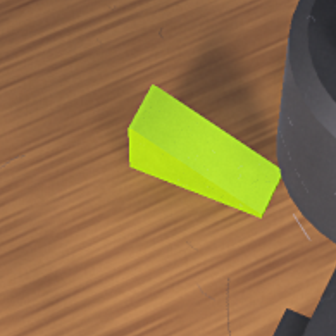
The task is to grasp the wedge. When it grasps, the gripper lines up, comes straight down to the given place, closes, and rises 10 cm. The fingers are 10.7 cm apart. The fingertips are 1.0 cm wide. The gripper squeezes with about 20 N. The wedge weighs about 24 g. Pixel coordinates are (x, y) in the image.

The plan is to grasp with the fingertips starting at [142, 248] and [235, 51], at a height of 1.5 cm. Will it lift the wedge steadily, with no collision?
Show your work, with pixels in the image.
Way in: clear.
The fingers overlap it by 0.9 cm from their tips.
Width at the pads: 2.4 cm
Once gripped, the pads press on it head-on.
Weight: about 24 g
Center of mass: [188, 150], 0.1 cm horizontally from the middle of where it's gripped
The pads can hold that.
Answer: Yes.
